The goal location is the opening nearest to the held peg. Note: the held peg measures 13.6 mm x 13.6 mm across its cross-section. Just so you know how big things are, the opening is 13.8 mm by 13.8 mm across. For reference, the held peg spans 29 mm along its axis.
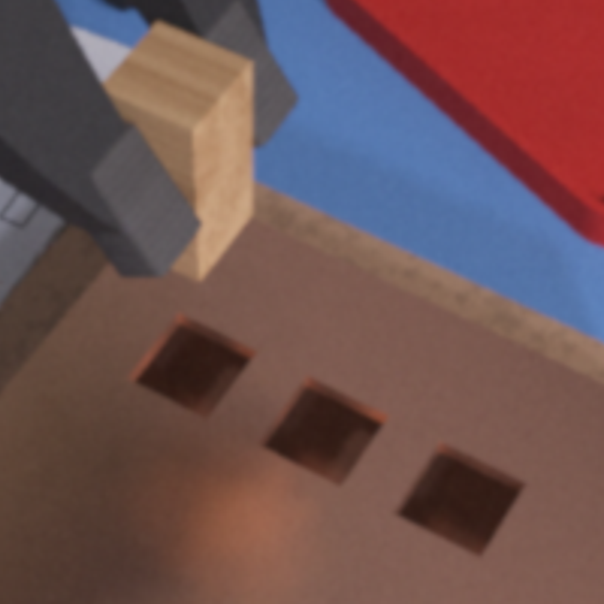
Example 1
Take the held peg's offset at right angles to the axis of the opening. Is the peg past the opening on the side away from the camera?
Yes
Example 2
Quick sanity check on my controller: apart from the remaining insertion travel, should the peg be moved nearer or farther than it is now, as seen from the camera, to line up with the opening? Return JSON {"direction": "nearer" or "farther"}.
{"direction": "nearer"}
